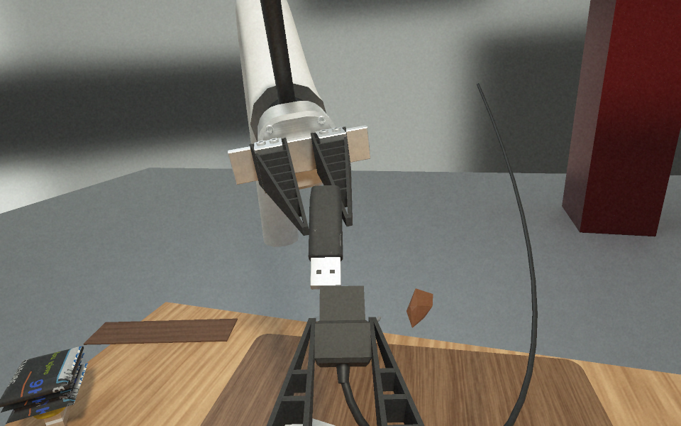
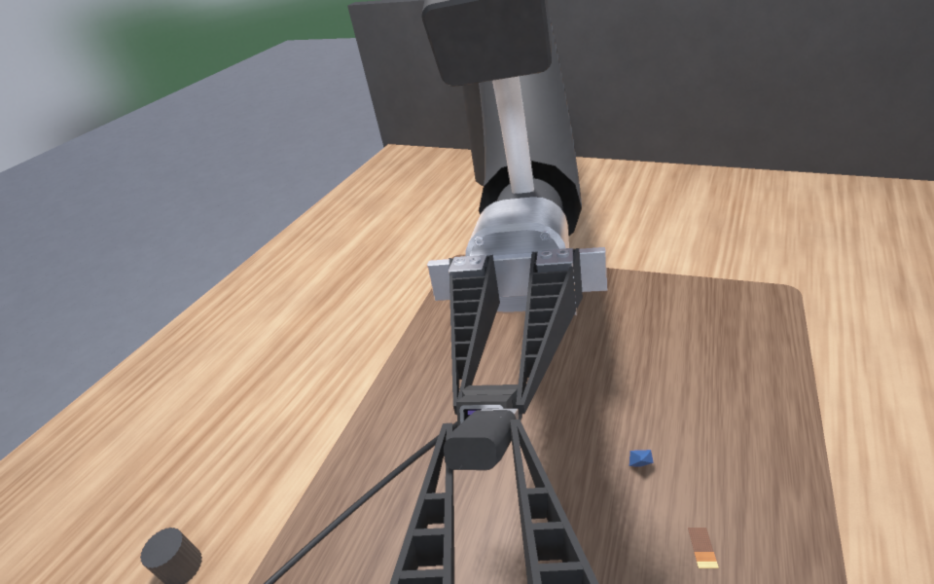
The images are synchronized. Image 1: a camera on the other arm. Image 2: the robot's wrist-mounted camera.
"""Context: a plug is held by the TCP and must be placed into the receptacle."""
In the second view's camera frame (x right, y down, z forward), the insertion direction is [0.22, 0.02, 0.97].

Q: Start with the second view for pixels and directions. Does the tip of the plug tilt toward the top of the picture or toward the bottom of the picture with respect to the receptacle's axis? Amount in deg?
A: Down, 1 degree
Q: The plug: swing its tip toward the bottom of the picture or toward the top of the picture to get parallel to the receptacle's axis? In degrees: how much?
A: Up, 1 degree
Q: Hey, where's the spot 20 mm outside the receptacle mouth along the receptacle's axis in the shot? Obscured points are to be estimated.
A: (468, 430)
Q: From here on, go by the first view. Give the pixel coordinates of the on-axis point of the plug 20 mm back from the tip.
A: (325, 241)
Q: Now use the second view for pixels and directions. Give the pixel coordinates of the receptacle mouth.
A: (481, 415)
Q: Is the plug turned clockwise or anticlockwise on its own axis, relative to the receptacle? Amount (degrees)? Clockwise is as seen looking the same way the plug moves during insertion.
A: 0 degrees
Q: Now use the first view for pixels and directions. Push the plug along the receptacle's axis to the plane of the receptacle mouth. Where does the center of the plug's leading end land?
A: (325, 290)
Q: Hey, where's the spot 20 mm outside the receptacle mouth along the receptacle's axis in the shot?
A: (340, 243)
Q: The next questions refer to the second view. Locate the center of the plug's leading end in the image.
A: (499, 415)
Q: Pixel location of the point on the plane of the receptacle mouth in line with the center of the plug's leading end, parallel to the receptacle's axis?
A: (500, 415)
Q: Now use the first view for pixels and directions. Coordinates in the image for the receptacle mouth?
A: (341, 290)
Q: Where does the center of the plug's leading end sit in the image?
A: (325, 287)
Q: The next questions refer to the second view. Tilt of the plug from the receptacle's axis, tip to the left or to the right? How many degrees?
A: 0 degrees
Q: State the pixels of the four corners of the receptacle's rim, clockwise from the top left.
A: (463, 408), (499, 408), (500, 423), (464, 423)
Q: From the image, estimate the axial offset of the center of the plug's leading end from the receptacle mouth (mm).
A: 1 mm
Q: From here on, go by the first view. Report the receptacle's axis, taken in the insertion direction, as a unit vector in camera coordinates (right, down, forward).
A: [0.02, 0.87, -0.50]
